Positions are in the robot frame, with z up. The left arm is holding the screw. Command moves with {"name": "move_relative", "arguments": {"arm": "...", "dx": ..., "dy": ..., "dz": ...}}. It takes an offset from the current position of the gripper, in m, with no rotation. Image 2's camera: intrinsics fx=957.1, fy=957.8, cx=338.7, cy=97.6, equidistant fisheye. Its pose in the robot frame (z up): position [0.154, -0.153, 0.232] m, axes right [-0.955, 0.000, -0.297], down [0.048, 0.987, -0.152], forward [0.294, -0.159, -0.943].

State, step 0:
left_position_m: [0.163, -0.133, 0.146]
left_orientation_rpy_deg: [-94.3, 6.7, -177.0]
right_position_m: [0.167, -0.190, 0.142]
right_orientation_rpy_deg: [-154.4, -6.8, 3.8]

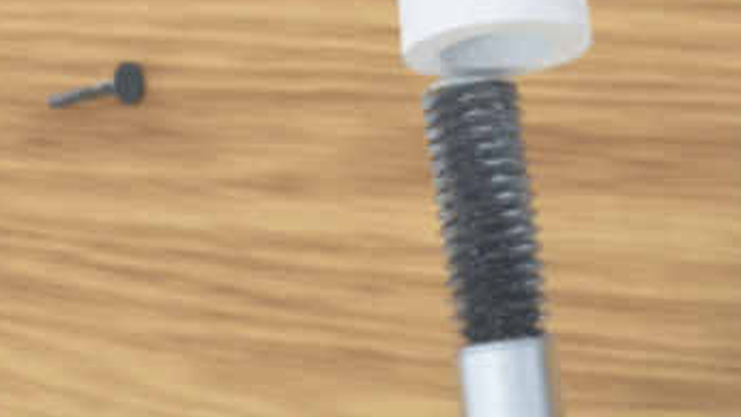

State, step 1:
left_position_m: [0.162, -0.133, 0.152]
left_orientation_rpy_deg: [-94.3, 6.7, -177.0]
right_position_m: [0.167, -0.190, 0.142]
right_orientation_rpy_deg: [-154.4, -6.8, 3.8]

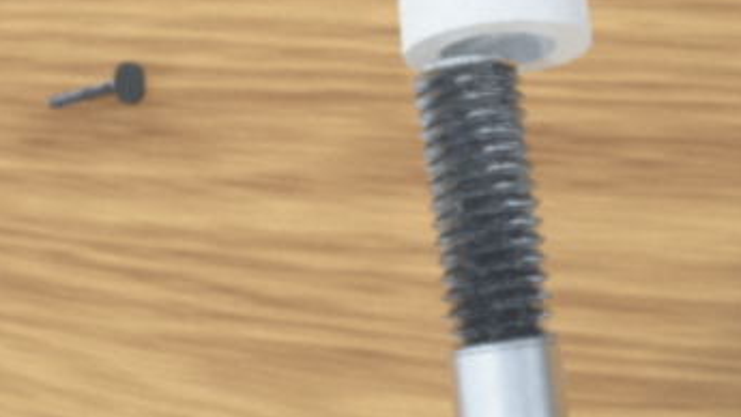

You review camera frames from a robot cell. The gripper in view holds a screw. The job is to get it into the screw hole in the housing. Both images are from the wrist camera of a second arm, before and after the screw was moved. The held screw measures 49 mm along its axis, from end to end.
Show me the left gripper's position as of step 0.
[0.163, -0.133, 0.146]

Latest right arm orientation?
[-154.4, -6.8, 3.8]

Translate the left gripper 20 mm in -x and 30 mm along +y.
{"name": "move_relative", "arguments": {"arm": "left", "dx": -0.020, "dy": 0.030, "dz": 0.000}}
